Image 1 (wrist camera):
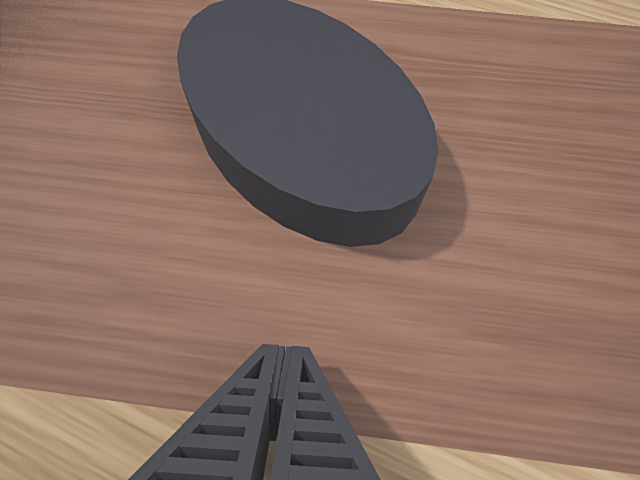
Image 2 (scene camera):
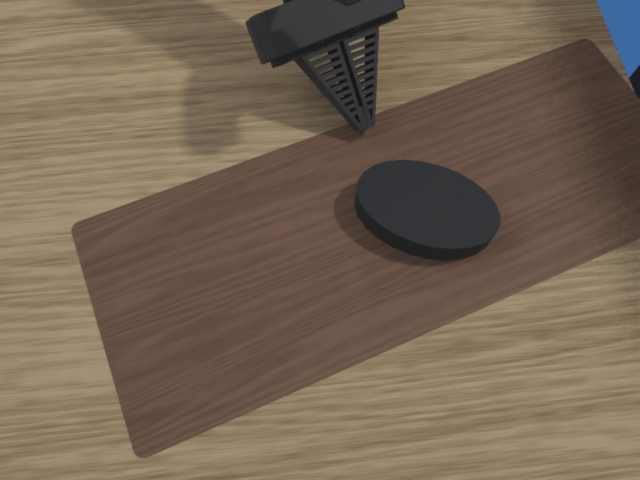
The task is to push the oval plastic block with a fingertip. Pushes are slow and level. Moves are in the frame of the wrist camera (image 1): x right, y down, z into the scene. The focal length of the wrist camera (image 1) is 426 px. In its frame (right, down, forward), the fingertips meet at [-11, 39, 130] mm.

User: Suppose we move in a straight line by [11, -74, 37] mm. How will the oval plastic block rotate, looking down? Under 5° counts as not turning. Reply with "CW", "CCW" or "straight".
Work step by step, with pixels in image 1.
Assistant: The push goes from [285, 366] to [320, 149].
In image 1, it goes mostly up.
The center of mass is at [301, 113]. Projected to the push's height, it's at [301, 121].
The push's line passes right of the center of mass.
Pushing up, right of the center of mass, turns it counterclockwise.
Answer: CCW

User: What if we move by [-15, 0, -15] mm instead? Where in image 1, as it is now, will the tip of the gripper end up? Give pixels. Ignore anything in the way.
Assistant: [225, 382]

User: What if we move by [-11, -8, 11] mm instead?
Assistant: [254, 333]
